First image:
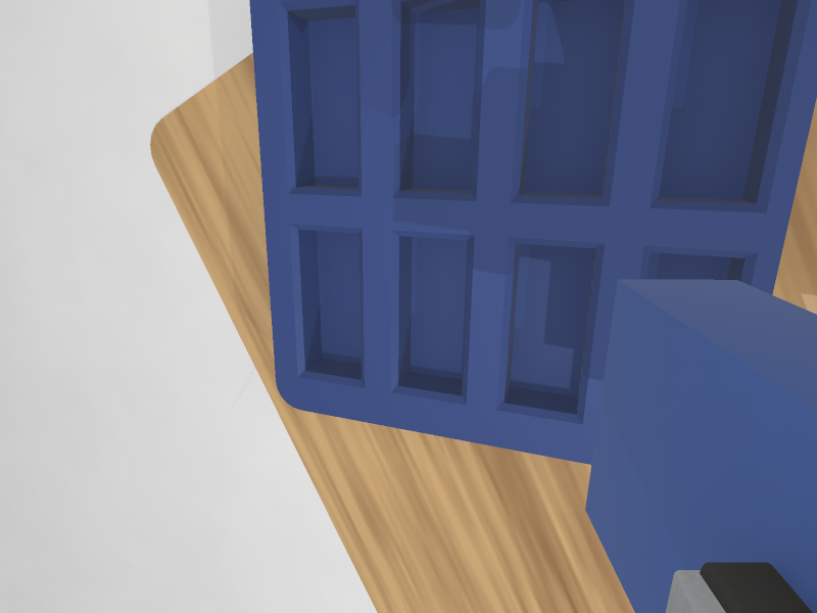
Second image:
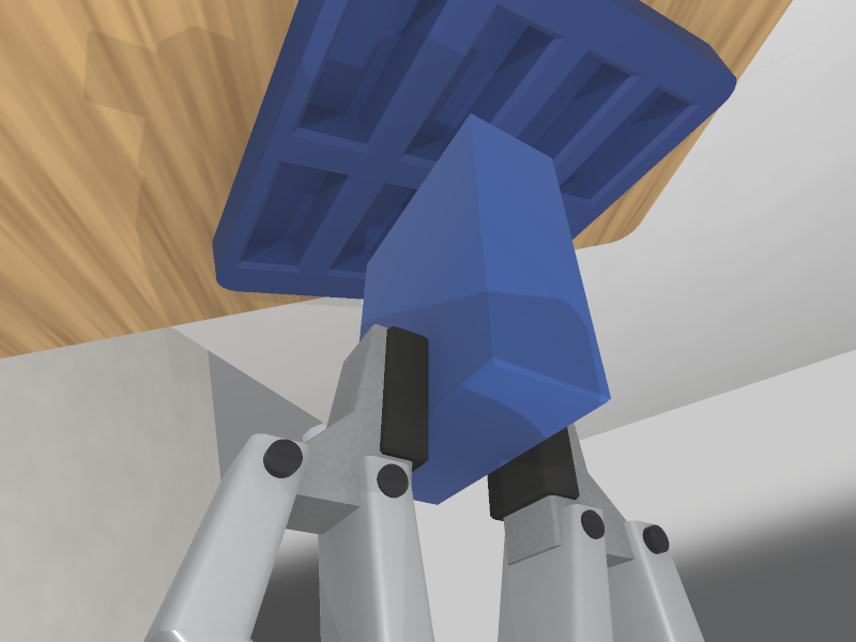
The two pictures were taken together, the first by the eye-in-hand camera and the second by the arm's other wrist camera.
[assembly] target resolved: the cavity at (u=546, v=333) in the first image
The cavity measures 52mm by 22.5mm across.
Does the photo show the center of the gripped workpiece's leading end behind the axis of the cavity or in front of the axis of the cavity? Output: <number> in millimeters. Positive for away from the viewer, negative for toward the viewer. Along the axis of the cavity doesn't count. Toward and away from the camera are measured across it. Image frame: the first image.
-1
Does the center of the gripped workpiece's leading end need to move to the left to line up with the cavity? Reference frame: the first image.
Yes
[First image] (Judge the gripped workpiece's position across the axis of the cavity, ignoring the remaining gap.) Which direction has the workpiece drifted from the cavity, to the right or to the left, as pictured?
It has drifted to the right.
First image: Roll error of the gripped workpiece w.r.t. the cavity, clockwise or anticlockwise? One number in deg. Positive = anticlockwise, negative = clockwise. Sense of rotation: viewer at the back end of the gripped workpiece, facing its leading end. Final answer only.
0
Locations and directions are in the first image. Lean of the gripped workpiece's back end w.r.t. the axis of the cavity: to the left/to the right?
Right
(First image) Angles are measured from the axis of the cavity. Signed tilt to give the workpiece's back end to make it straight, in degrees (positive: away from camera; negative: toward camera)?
-4°
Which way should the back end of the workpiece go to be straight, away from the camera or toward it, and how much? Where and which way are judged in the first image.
Toward the camera, 4 degrees.
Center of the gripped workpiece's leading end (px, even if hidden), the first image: [653, 402]
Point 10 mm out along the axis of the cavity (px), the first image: [543, 344]
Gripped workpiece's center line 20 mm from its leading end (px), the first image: [710, 462]
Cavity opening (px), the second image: [475, 103]
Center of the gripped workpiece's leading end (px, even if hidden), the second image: [450, 214]
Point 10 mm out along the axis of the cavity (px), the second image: [485, 126]
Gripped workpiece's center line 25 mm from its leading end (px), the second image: [453, 289]
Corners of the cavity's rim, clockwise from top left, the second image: [498, 13], [556, 42], [458, 170], [405, 157]
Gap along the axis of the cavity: 46 mm
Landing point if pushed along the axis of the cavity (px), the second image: [404, 92]
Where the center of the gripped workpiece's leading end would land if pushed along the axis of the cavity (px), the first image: [635, 331]
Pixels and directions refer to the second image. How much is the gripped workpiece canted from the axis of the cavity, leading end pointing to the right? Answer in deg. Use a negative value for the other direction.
11
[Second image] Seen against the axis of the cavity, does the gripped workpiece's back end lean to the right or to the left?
Left
